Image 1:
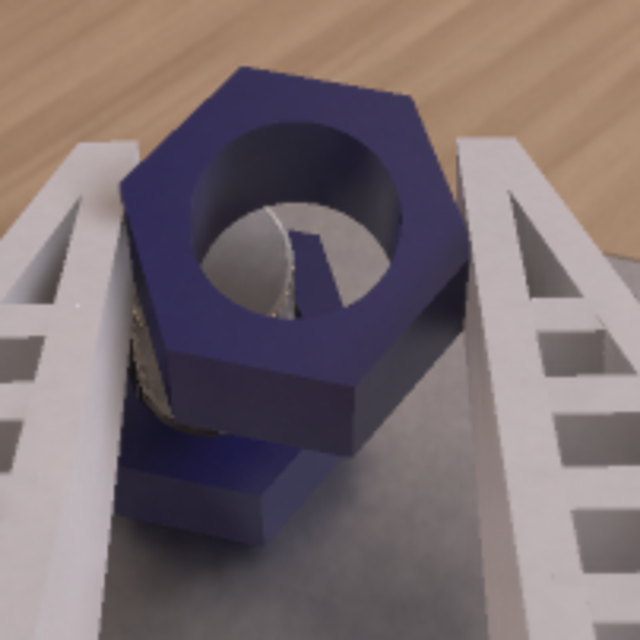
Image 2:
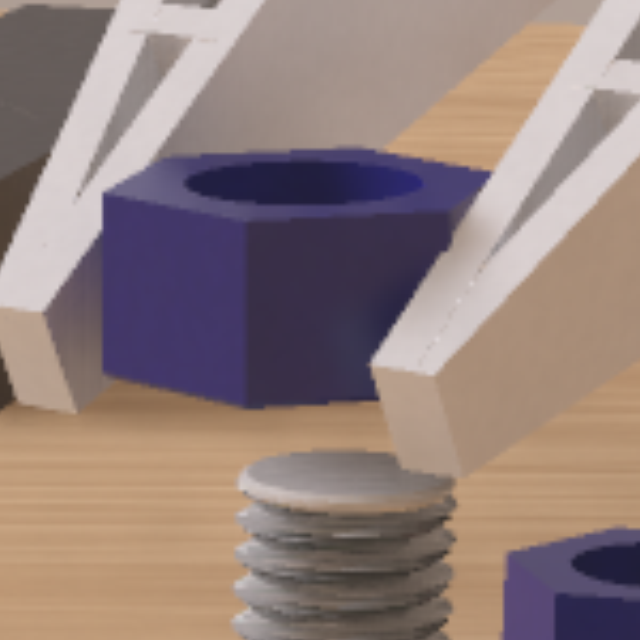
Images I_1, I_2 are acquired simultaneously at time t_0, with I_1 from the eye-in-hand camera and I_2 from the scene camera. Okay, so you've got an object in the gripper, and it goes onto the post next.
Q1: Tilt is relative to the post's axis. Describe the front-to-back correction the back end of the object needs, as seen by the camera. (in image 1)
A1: Leaning toward the camera
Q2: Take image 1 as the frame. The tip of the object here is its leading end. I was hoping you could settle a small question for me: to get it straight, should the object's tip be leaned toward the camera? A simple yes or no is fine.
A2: No
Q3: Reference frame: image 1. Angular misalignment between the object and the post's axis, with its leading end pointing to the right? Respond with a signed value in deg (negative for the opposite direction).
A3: -1
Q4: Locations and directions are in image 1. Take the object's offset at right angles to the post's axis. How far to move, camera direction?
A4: 4.1 mm away from the camera.
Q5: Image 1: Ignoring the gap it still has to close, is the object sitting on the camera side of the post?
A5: Yes
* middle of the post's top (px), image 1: (206, 262)
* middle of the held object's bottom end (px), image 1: (295, 295)
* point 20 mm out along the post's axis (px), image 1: (186, 78)
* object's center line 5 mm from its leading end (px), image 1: (295, 250)
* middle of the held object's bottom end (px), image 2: (302, 365)
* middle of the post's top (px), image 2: (348, 472)
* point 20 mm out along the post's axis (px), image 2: (365, 29)
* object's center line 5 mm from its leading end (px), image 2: (303, 258)
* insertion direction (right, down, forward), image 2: [-0.05, 0.99, 0.09]
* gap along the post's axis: 3.6 mm
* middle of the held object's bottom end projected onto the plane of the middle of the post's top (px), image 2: (299, 443)
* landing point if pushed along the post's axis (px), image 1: (296, 324)
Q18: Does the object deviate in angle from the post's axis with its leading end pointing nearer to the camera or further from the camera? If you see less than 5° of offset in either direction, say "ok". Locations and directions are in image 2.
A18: ok
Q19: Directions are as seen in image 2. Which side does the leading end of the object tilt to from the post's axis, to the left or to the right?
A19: right
